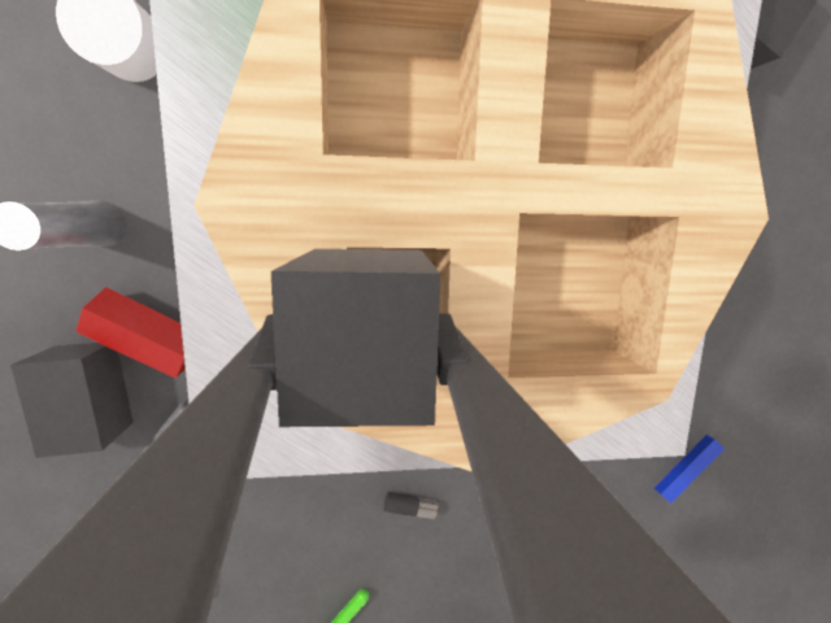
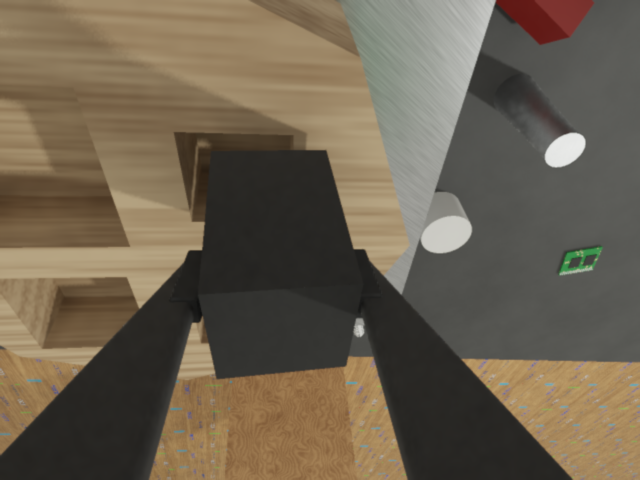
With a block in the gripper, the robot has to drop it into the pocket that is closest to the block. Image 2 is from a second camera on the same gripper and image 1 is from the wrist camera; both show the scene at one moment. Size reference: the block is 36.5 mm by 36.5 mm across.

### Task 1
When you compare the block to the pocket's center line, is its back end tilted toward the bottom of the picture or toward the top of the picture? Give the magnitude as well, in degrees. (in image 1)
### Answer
1° down
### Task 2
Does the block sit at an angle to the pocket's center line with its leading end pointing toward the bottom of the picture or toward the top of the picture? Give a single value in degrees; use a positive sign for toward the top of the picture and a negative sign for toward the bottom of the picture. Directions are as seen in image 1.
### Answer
1
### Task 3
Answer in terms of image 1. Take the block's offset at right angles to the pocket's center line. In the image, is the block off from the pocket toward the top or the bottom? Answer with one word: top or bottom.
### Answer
top
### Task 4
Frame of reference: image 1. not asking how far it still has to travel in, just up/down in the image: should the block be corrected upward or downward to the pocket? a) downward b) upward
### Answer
a
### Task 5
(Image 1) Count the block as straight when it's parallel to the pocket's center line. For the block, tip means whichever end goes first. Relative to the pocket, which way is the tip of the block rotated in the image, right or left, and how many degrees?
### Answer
Right, 4 degrees
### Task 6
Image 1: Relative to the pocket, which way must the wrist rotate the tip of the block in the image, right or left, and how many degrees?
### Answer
Left, 4 degrees
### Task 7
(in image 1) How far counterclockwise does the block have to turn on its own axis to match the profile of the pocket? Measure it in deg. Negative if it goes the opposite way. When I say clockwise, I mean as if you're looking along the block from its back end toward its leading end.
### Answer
0
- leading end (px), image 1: (368, 301)
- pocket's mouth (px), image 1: (398, 299)
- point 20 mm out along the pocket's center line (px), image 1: (404, 310)
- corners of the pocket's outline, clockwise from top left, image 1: (346, 247), (450, 248), (447, 347), (347, 348)
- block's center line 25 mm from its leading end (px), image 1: (364, 317)
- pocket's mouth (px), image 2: (238, 181)
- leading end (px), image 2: (271, 196)
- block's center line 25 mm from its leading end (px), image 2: (275, 245)
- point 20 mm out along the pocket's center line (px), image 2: (234, 218)
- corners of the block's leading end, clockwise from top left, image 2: (210, 150), (326, 149), (319, 232), (222, 236)
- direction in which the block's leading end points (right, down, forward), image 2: [-0.16, -0.69, 0.70]
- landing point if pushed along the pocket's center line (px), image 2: (271, 183)
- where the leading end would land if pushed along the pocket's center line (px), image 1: (368, 297)
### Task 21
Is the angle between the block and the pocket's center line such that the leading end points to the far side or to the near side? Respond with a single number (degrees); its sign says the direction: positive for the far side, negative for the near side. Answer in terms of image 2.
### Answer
1
